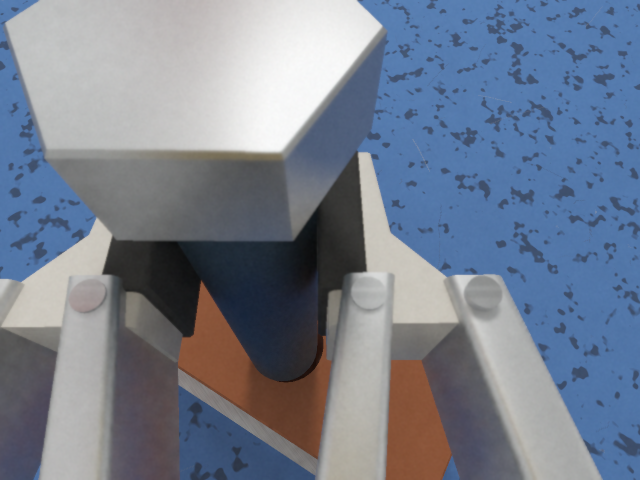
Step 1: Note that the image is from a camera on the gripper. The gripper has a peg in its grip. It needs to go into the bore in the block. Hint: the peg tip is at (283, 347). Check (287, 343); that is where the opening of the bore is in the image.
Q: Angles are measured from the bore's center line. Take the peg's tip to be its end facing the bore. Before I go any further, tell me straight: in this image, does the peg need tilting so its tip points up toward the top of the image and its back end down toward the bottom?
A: Yes

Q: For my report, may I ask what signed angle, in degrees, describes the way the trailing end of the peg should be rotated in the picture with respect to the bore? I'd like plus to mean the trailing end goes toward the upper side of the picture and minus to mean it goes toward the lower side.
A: -7°
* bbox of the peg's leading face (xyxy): [256, 320, 311, 375]

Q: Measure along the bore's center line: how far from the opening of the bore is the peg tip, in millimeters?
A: Can't tell exactly when looking along the axis: roughly 0 to 9 mm. A side view would help.
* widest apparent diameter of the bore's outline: 75 px
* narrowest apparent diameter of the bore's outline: 73 px
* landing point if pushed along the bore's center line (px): (284, 348)

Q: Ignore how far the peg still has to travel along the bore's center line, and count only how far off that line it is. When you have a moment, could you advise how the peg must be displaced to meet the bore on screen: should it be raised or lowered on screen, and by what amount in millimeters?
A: Raised, 2 mm

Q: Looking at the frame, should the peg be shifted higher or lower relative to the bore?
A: Higher
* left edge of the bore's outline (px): (250, 343)
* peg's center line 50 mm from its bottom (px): (269, 294)
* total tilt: 8 degrees
